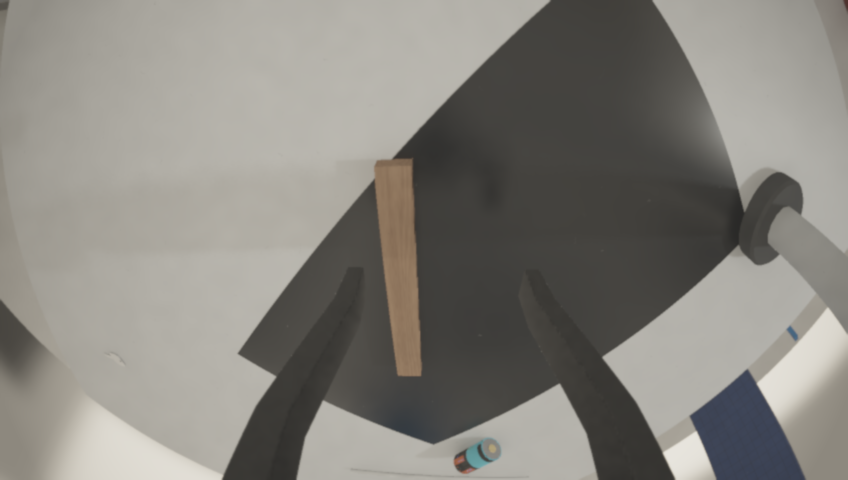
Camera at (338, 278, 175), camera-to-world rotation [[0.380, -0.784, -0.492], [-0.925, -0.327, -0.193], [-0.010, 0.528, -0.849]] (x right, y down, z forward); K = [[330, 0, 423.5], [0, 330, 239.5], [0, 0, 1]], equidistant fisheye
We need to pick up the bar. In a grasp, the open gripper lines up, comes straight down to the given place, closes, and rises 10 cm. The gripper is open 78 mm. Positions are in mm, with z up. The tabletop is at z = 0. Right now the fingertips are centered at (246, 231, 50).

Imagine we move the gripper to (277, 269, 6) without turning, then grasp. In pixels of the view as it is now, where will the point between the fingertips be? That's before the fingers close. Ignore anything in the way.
(400, 168)

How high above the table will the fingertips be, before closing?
6 mm

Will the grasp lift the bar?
Yes

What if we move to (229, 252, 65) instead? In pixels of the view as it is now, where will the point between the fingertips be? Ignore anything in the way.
(389, 315)

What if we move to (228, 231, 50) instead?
(430, 306)

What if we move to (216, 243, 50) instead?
(399, 316)
